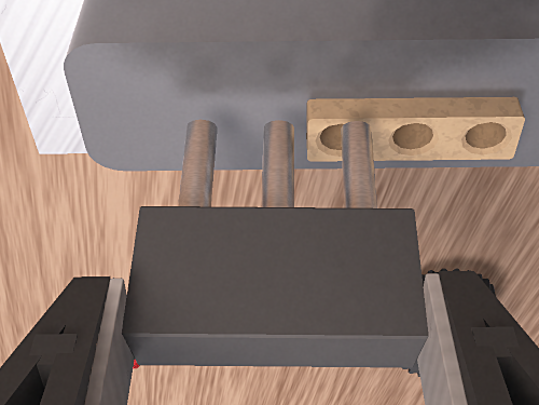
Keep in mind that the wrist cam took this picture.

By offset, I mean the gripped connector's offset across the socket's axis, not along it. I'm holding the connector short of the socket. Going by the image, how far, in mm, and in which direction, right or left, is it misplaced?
21.2 mm, left

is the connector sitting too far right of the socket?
no

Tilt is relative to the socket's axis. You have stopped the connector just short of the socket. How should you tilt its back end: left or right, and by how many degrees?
Right, 2°

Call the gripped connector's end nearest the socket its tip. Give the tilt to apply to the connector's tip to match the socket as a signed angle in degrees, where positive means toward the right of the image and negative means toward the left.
-2°

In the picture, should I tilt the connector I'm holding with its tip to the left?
Yes

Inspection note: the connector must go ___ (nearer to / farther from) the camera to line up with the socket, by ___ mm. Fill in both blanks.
Farther from, 8.5 mm

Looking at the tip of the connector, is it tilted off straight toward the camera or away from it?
Toward
